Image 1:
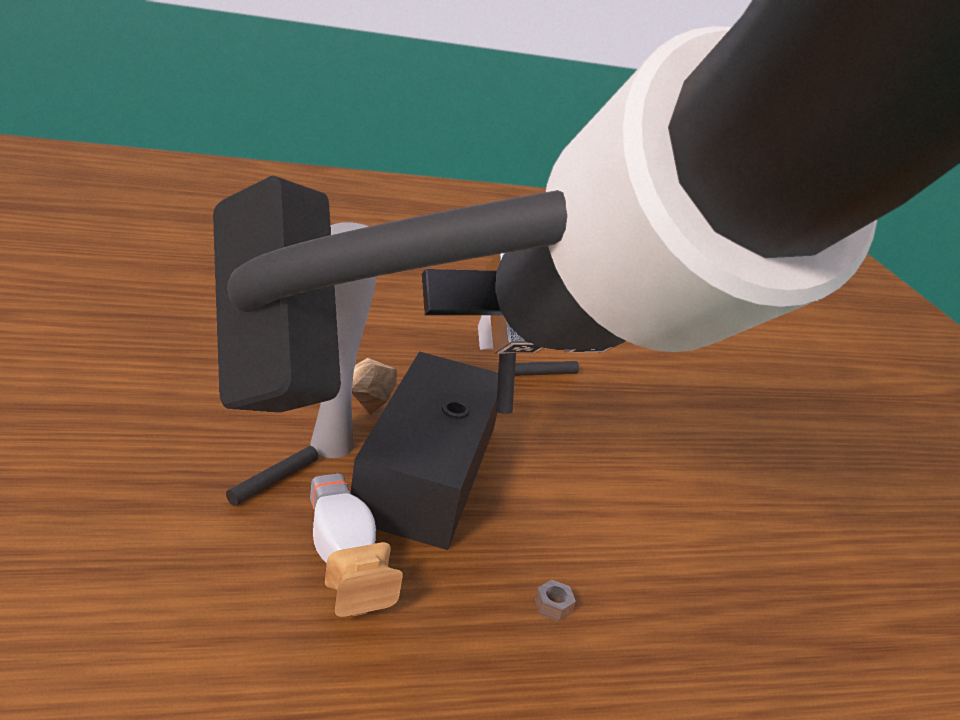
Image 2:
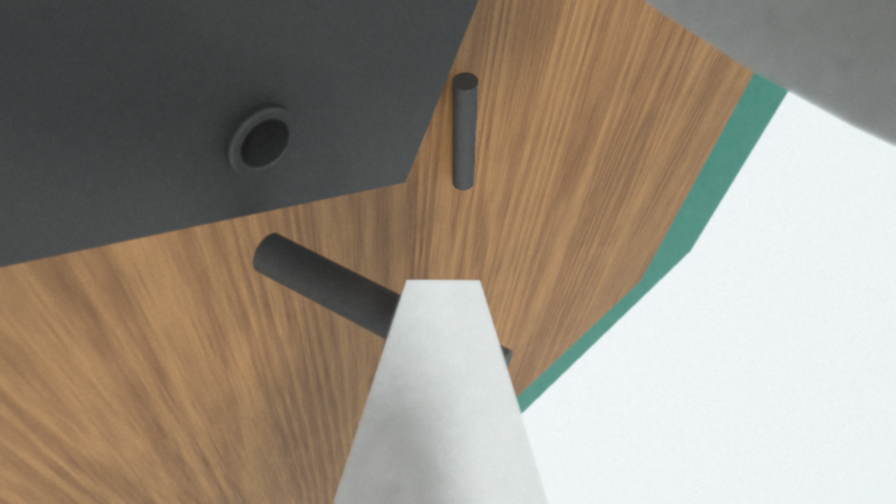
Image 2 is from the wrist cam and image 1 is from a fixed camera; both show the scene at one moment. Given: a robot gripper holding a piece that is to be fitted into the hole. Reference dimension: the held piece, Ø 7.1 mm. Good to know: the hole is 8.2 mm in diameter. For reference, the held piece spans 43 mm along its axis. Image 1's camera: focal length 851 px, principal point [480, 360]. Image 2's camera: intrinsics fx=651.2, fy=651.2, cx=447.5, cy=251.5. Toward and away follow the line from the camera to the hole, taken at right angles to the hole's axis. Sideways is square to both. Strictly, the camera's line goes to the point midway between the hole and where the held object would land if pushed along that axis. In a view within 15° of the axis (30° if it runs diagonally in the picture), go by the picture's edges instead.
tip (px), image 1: [504, 411]
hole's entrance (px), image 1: [456, 407]
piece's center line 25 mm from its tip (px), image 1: [507, 355]
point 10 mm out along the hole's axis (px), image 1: [460, 388]
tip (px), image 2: [267, 252]
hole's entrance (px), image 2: [266, 144]
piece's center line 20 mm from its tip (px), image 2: [367, 304]
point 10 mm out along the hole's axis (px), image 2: [308, 183]
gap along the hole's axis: 1.9 mm
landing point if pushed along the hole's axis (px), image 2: [261, 245]
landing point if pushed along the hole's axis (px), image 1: [503, 414]

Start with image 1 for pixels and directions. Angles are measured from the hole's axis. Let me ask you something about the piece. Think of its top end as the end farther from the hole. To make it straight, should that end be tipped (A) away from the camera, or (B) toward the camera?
B

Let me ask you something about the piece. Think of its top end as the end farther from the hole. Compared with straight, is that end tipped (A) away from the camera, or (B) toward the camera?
A
